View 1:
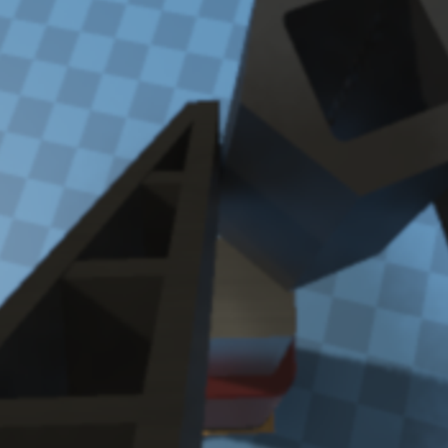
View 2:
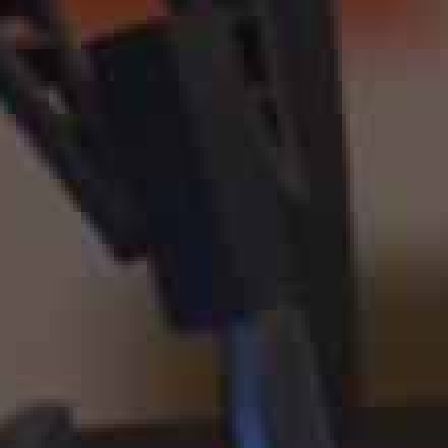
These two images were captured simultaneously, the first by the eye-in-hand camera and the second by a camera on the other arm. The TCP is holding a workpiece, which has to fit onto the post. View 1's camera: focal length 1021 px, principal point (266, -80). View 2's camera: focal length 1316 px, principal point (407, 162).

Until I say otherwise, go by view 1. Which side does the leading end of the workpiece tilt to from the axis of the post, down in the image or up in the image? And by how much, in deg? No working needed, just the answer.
1 degree up
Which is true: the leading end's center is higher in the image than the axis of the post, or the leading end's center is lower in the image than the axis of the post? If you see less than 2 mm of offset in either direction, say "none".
Higher
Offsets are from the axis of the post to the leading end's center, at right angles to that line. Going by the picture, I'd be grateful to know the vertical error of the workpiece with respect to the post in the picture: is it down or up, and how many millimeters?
Up, 11 mm
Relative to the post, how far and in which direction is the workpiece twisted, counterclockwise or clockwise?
It's twisted 21° counterclockwise.
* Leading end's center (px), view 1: (299, 191)
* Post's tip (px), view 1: (246, 285)
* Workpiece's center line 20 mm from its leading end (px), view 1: (322, 148)
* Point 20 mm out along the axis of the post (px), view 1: (253, 252)
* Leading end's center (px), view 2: (235, 311)
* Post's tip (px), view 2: (255, 315)
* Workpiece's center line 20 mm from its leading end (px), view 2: (202, 197)
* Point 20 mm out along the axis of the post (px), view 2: (229, 207)
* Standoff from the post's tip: 0.004 m
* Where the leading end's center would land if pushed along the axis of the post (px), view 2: (240, 333)
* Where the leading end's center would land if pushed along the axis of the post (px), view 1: (297, 199)
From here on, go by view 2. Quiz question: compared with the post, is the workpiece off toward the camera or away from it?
Toward it
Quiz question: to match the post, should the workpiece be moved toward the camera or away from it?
Away from it
